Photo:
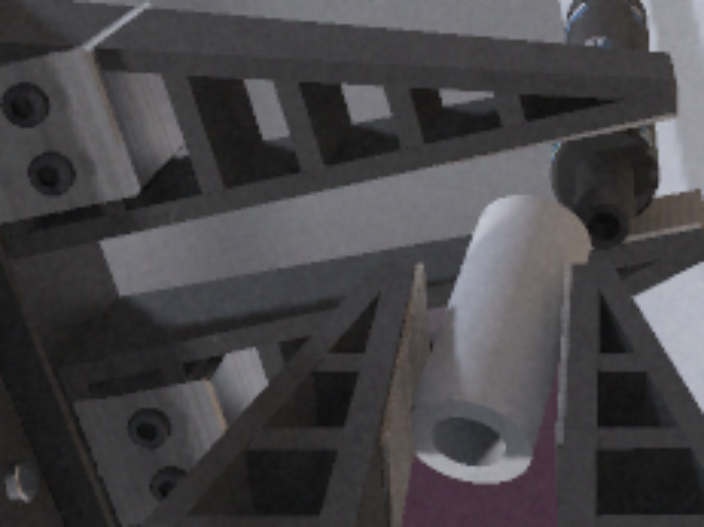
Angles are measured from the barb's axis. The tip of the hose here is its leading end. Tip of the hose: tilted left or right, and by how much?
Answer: Right by 9°

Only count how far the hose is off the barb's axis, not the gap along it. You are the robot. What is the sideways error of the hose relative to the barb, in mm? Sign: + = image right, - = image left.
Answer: -7 mm

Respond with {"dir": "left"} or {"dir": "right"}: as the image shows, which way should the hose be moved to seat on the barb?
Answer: {"dir": "right"}

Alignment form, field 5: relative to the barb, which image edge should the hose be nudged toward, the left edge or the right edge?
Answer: Right edge

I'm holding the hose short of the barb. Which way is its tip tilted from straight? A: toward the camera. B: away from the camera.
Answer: A

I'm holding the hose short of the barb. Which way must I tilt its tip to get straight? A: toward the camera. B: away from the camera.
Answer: B

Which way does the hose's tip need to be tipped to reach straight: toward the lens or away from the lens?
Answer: Away from the lens, by 24°.
